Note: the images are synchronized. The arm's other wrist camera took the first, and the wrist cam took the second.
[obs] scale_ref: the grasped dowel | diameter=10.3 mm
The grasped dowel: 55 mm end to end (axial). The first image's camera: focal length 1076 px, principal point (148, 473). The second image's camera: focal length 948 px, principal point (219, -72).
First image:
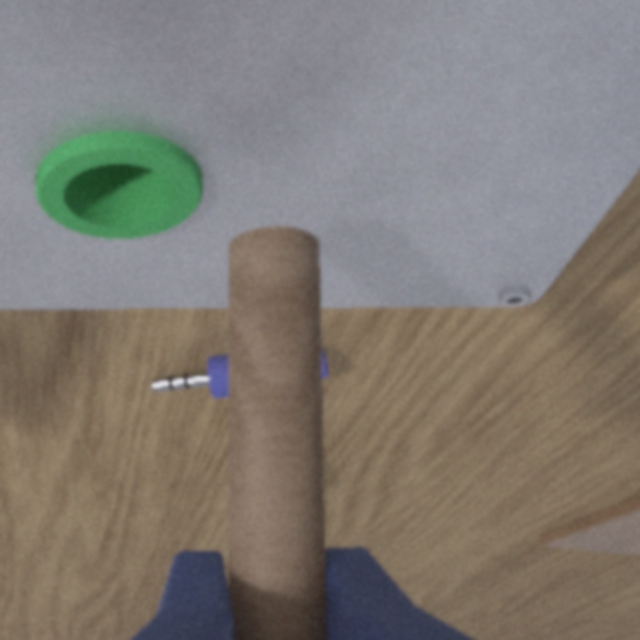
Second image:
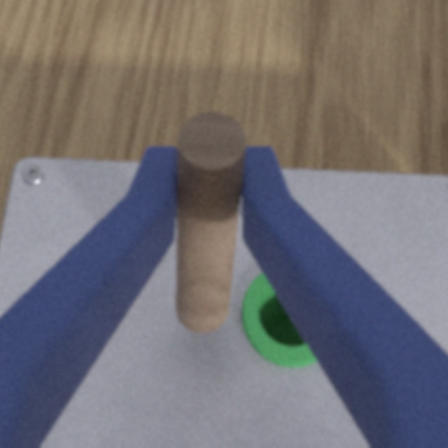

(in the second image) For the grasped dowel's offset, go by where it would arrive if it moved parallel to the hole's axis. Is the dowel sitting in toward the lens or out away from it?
in
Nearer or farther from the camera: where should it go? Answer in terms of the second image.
farther
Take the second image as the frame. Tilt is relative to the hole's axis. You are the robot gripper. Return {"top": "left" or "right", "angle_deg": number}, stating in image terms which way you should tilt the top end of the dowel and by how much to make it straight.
{"top": "left", "angle_deg": 2}
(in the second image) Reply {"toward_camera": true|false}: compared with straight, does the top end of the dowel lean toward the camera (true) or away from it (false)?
{"toward_camera": false}
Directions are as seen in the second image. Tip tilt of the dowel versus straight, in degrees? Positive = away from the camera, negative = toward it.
-6°
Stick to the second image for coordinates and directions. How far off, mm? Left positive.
17 mm
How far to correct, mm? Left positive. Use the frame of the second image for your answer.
-17 mm
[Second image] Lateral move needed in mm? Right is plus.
17 mm
